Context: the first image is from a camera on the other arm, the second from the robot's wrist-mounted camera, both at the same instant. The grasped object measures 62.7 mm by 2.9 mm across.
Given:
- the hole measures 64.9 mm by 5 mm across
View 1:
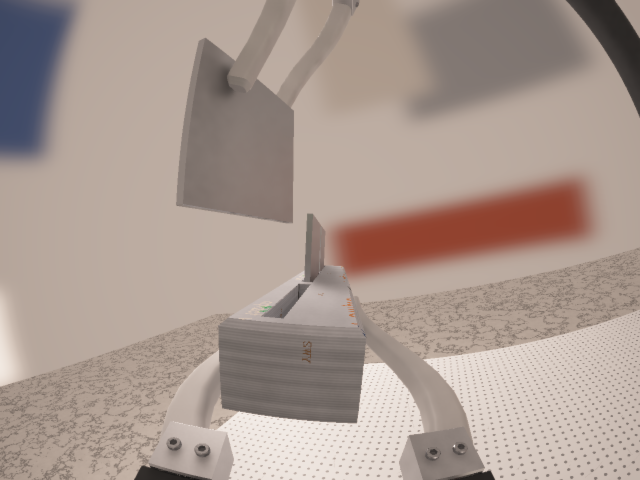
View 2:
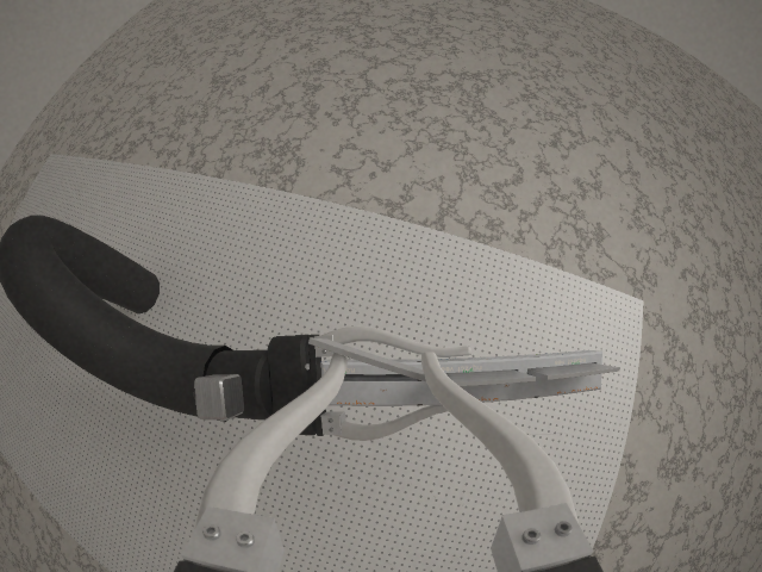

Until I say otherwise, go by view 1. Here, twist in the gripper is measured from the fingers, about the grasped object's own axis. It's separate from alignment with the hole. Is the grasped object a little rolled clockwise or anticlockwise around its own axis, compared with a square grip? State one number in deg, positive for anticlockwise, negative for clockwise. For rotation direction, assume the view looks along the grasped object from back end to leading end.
-18

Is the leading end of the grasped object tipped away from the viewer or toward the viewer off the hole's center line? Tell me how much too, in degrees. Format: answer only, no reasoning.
1 degree toward

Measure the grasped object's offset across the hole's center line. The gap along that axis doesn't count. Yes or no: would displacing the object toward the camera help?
Yes

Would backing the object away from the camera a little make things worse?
Yes

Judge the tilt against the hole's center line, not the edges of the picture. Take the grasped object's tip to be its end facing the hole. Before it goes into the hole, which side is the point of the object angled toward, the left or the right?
It's angled toward the right.

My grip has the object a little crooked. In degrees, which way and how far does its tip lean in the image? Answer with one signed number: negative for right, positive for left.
-3°

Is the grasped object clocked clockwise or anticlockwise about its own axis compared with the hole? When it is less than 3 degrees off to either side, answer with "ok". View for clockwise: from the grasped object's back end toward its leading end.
Clockwise
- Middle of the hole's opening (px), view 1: (294, 295)
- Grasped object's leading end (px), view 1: (248, 216)
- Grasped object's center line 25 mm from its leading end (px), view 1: (250, 147)
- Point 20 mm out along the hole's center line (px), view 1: (296, 235)
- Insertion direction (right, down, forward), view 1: [-0.04, 1.00, -0.02]
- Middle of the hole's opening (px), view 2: (375, 378)
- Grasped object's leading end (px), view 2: (374, 357)
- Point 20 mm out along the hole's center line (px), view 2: (375, 382)
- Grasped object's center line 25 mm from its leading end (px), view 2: (373, 359)
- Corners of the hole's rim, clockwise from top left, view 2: (329, 374), (422, 374), (422, 381), (329, 381)
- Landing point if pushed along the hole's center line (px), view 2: (375, 353)
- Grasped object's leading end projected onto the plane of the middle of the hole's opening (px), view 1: (245, 291)

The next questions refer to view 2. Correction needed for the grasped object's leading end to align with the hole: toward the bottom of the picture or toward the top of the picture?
Down
